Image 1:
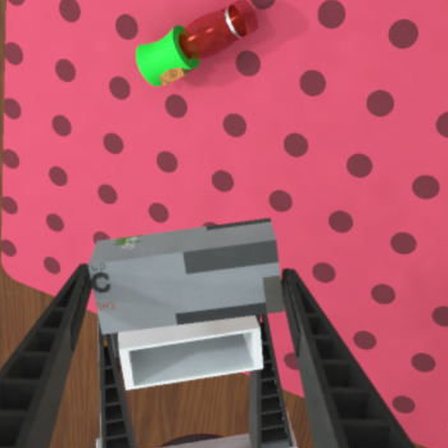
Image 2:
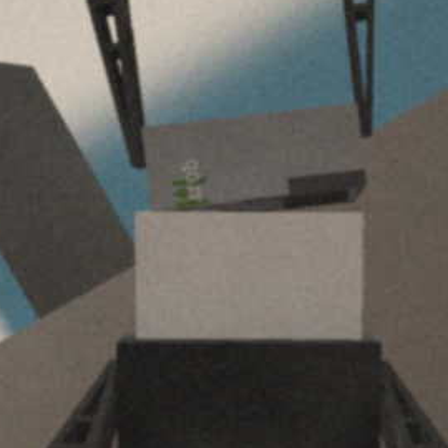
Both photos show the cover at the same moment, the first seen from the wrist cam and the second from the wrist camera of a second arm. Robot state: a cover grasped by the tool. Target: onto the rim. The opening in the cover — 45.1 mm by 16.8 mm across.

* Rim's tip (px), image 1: (192, 359)
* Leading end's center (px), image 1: (188, 262)
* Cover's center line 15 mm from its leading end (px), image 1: (187, 282)
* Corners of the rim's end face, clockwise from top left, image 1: (118, 349), (259, 327), (263, 368), (126, 390)
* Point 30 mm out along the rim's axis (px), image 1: (205, 419)
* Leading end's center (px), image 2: (258, 206)
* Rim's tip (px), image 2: (249, 214)
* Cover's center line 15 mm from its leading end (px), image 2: (250, 143)
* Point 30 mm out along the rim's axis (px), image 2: (249, 59)
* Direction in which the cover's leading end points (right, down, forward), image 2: [0.12, 0.99, -0.03]
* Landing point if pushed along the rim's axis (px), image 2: (258, 223)
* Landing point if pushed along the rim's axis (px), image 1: (186, 256)

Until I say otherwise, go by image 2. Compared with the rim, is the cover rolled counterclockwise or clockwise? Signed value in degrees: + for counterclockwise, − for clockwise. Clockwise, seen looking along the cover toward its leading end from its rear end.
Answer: 1.8

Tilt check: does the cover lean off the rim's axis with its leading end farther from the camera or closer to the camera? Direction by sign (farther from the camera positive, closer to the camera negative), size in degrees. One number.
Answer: -5.4

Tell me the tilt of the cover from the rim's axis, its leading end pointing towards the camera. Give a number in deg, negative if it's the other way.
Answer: 5.4

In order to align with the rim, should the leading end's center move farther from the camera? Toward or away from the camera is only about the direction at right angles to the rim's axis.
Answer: No

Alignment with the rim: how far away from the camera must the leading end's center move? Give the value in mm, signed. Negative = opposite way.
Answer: -34.7

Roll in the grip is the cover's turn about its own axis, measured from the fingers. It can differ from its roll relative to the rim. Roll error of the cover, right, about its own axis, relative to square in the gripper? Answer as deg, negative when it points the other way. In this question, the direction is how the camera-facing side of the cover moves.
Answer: 9.7

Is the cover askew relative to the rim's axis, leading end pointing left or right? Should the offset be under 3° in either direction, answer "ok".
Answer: Right
